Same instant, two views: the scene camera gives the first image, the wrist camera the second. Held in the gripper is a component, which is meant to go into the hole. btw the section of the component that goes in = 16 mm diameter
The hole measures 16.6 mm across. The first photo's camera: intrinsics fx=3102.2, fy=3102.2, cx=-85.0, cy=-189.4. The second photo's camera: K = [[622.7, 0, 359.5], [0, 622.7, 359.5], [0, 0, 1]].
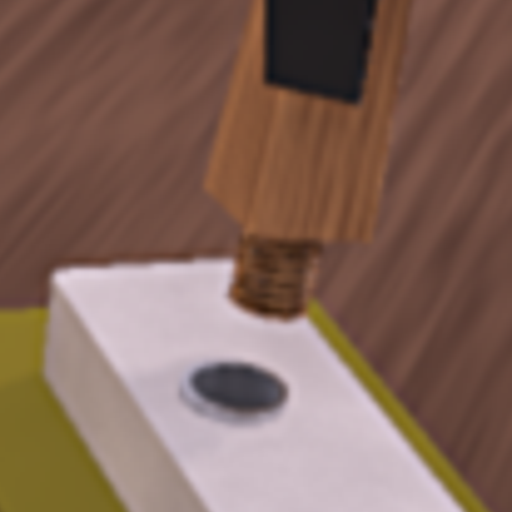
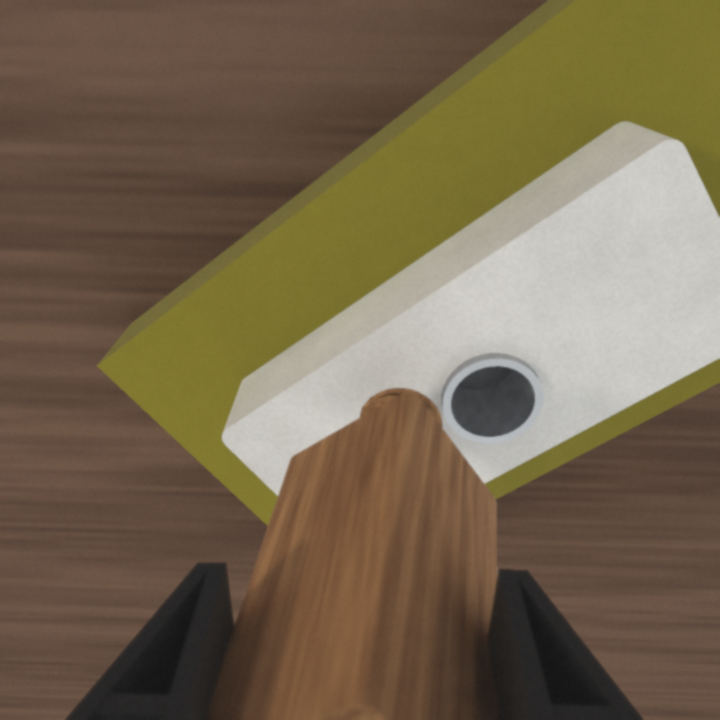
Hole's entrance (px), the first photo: (234, 386)
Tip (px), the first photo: (267, 305)
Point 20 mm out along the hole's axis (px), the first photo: (247, 288)
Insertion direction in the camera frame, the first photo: [-0.08, 0.94, 0.32]
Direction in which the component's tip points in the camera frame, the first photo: [-0.17, 0.96, 0.23]
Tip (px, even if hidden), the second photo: (401, 422)
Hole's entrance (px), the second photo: (492, 402)
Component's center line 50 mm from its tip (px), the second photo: (366, 646)
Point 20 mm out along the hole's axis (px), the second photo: (512, 465)
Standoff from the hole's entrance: 8 mm
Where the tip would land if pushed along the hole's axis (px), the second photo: (399, 400)
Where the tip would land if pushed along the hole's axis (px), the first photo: (262, 343)

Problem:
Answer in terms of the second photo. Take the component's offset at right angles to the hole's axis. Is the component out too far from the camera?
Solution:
No

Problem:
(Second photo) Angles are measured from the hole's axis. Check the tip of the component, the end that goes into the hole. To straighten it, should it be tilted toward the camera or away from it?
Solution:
Toward the camera

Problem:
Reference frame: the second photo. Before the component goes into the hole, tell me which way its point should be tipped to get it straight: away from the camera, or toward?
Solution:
Toward

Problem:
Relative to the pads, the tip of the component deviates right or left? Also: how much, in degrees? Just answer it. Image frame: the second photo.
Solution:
Right, 7°

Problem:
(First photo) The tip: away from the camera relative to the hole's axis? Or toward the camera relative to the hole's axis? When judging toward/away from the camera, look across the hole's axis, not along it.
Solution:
Away

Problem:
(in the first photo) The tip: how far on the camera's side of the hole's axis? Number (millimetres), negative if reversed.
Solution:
-18
